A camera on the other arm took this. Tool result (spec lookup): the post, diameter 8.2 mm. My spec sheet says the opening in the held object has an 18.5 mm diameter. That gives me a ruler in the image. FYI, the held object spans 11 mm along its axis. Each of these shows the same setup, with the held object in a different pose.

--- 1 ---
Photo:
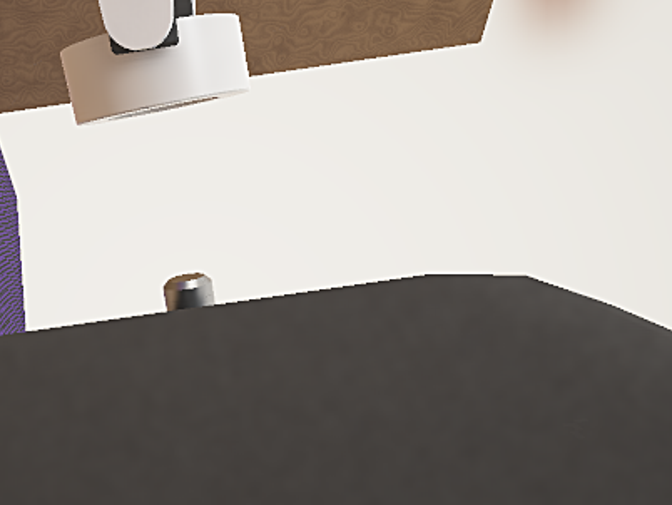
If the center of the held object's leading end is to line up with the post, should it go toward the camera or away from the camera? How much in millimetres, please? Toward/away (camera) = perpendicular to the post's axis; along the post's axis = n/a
Toward, 5.1 mm

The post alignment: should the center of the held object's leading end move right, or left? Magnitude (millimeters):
Left, 0.8 mm
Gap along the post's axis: 26.6 mm

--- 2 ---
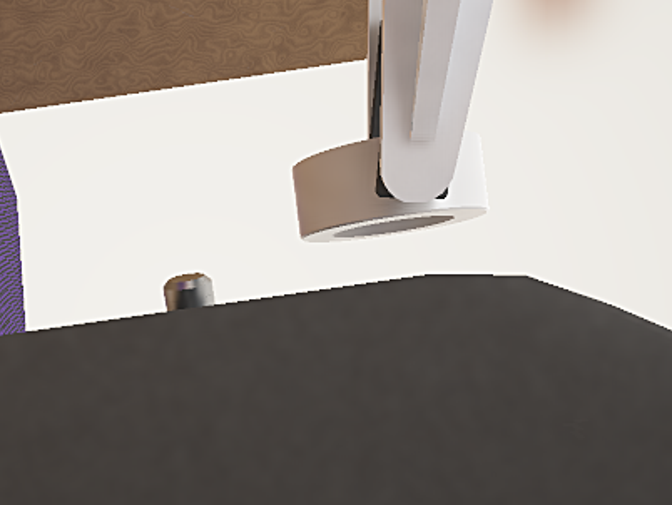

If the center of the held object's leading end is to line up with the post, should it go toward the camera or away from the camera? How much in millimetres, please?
Away, 2.0 mm

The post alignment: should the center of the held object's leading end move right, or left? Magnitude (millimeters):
Left, 33.1 mm
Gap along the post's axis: 3.8 mm
